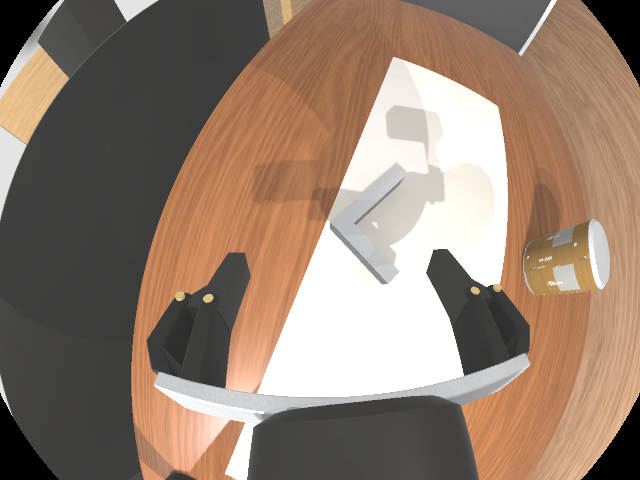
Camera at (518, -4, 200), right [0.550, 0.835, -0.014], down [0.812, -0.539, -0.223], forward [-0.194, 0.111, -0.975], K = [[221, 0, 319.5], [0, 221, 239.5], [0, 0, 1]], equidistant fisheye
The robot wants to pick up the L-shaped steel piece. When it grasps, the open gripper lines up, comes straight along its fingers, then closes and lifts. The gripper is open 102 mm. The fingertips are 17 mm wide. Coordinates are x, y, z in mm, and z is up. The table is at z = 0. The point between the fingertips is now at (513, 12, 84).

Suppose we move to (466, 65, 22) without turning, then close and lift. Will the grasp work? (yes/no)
no

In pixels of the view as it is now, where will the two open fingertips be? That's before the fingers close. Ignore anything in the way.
(298, 195) and (409, 196)

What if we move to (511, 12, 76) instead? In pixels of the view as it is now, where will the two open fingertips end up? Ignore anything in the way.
(251, 264) and (421, 261)

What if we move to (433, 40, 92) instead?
(229, 138) and (385, 133)

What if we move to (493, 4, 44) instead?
(244, 254) and (381, 253)

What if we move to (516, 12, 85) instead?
(250, 270) and (432, 266)

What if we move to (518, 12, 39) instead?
(271, 278) and (406, 275)

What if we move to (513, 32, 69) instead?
(284, 249) and (440, 247)

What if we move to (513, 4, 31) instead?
(262, 278) and (391, 276)

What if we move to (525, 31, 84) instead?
(288, 265) and (460, 260)
